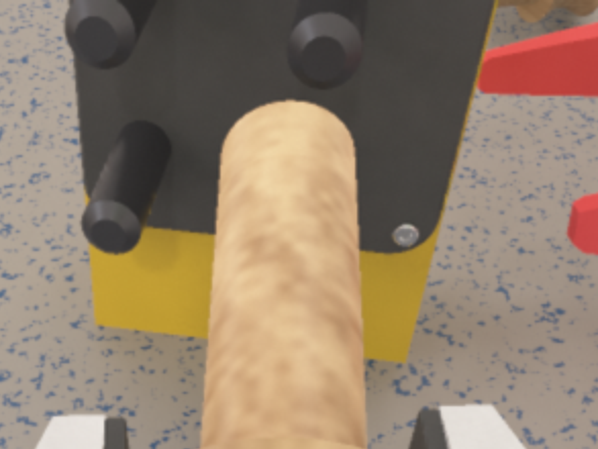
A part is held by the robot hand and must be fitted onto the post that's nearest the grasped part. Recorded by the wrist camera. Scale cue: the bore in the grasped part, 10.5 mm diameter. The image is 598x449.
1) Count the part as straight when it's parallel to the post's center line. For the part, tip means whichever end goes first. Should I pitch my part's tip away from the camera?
Yes.
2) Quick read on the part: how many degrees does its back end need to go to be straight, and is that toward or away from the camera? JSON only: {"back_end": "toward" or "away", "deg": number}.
{"back_end": "toward", "deg": 9}
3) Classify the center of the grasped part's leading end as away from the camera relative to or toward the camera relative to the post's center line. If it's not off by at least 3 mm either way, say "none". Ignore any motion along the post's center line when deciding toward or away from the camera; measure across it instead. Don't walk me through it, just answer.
none
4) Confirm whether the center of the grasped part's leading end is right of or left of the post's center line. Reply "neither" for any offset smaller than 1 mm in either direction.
Left
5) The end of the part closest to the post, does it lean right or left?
It leans left.
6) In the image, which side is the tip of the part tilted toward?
Left
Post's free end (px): [323, 59]
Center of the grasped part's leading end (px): [287, 158]
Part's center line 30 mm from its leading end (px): [284, 372]
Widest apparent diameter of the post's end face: 46 px
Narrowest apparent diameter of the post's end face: 44 px
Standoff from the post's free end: 26 mm
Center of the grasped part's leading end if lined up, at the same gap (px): [305, 162]
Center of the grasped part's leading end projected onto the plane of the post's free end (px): [307, 55]
